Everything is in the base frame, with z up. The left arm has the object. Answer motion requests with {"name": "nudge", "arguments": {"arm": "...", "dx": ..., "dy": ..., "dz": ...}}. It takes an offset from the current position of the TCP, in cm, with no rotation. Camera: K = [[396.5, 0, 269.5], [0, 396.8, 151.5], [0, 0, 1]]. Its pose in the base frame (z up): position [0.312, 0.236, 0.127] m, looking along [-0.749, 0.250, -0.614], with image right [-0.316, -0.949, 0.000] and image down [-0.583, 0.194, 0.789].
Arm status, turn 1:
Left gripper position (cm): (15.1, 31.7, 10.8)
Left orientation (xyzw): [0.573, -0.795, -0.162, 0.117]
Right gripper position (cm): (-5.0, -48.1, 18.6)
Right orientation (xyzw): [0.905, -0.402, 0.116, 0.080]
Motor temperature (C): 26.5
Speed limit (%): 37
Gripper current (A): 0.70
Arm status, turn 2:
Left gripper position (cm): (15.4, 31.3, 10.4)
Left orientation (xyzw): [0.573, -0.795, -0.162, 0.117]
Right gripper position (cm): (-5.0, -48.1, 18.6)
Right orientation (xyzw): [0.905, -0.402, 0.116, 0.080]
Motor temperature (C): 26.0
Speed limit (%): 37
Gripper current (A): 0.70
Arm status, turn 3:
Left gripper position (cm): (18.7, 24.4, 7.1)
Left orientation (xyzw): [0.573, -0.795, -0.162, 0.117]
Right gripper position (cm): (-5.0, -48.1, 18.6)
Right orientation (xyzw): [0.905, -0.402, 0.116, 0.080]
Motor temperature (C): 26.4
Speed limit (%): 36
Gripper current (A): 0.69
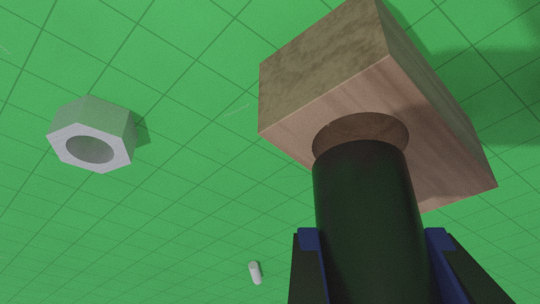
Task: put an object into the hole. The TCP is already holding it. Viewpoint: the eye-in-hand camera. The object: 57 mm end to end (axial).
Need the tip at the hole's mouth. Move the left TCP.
{"name": "nudge", "arguments": {"arm": "left", "dx": 0.7, "dy": -0.2, "dz": -0.5}}
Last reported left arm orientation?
[0.573, -0.795, -0.162, 0.117]
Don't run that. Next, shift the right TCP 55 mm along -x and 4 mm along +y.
{"name": "nudge", "arguments": {"arm": "right", "dx": -5.5, "dy": 0.4, "dz": 0.0}}
